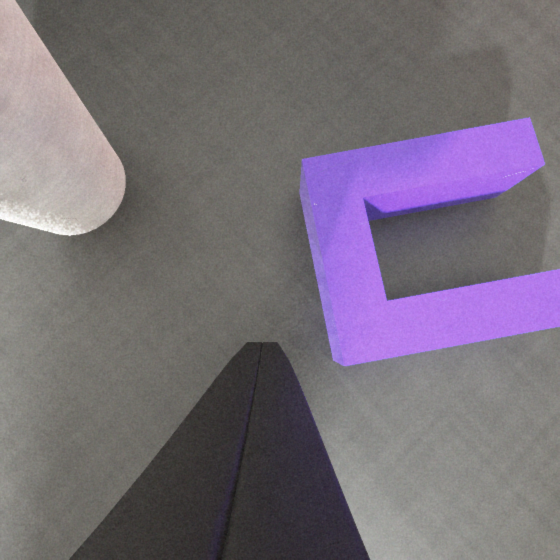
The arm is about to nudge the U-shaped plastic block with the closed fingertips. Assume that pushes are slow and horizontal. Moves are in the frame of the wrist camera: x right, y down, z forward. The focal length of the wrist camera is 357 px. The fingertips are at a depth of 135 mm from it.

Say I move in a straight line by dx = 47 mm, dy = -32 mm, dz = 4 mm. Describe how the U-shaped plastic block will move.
It slides along with almost no turn.

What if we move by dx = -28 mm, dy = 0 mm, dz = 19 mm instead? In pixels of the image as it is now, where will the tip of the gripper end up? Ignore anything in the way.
(200, 340)

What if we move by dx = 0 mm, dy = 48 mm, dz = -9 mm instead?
(261, 489)

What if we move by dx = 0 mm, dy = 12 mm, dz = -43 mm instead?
(254, 428)

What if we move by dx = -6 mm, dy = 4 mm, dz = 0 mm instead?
(247, 358)
